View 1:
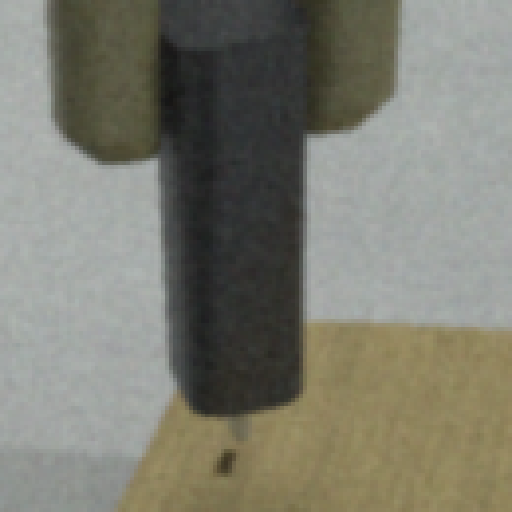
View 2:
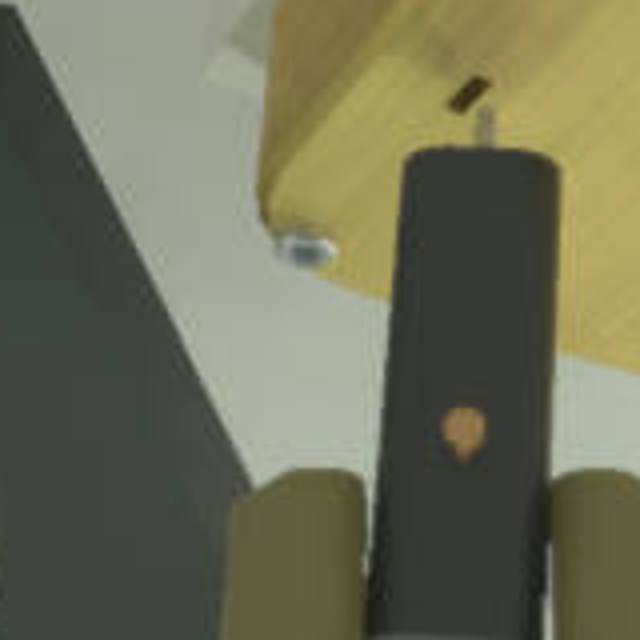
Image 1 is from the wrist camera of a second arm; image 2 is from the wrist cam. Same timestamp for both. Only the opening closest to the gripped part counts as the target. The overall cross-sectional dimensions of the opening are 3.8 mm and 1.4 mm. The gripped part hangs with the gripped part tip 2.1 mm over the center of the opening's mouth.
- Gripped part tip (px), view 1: (237, 432)
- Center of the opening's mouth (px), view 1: (225, 461)
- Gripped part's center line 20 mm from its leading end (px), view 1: (231, 194)
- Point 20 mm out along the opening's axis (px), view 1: (222, 220)
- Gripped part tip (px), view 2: (486, 119)
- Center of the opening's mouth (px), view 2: (468, 95)
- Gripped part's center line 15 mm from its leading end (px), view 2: (471, 351)
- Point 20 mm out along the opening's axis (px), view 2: (459, 394)
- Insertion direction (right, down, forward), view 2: [0.04, -0.86, 0.51]
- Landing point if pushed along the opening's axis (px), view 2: (486, 90)
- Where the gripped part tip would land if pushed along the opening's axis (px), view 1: (237, 455)
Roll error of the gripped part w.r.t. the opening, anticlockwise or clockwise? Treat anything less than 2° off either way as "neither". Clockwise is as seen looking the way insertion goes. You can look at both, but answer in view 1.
Anticlockwise
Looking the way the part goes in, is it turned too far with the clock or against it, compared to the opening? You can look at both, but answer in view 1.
Against it
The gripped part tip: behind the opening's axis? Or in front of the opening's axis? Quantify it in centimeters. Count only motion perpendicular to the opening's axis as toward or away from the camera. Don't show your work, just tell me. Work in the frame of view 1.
0.09 cm behind
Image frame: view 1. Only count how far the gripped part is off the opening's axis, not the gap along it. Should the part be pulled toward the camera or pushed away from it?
pulled
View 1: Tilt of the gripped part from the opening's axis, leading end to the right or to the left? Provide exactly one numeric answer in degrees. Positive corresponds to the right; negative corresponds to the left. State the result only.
1
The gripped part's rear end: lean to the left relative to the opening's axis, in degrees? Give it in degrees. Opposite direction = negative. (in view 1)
1
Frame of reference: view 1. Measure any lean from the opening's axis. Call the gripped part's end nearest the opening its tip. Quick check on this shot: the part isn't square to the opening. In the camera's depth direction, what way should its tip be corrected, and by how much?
Toward the camera, 4°
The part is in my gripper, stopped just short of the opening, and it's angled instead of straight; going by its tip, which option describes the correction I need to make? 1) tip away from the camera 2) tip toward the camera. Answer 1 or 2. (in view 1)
2
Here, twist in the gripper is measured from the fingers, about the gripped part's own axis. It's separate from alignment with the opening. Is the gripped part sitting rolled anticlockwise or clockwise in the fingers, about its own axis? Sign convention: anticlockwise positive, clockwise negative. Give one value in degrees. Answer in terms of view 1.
0
